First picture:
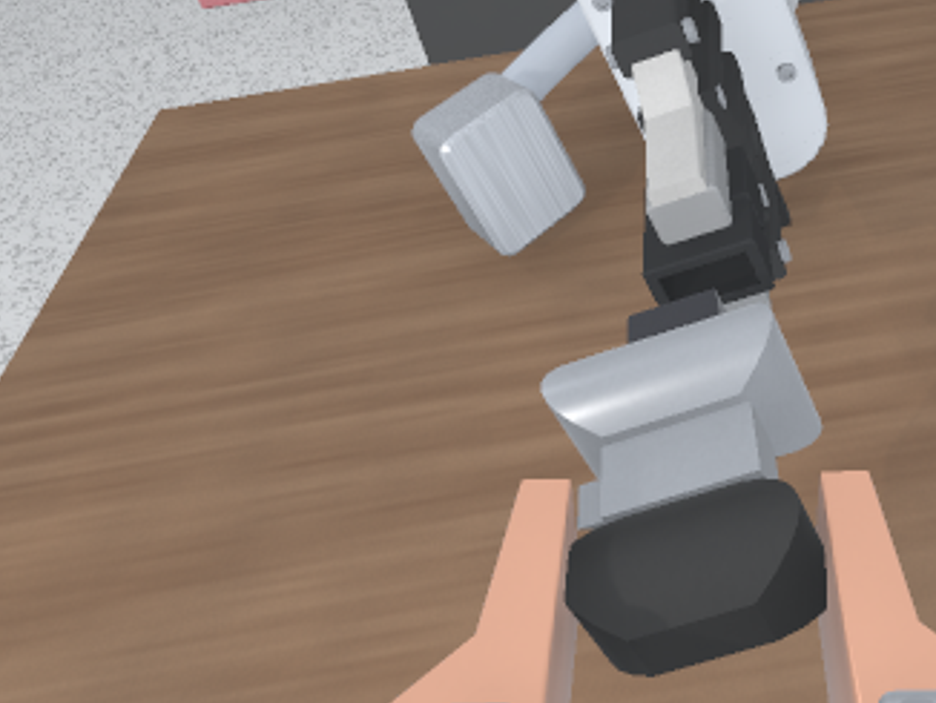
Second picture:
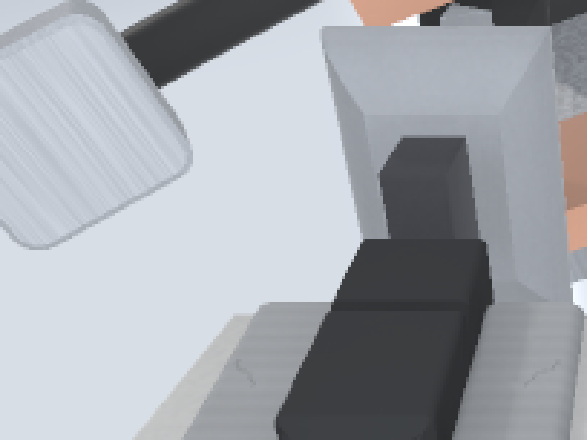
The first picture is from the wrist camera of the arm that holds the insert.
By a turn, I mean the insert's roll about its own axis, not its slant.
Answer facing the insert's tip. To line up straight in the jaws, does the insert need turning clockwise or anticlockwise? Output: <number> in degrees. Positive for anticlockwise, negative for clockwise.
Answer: 19
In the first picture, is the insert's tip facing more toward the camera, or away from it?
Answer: away
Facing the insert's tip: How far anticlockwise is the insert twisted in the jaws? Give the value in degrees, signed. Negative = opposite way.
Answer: -19
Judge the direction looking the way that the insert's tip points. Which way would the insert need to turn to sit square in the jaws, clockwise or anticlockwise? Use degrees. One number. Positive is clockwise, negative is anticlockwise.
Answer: 19
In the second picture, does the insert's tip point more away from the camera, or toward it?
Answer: toward
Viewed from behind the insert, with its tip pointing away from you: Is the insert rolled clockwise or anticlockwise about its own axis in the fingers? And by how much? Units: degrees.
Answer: anticlockwise, 19°
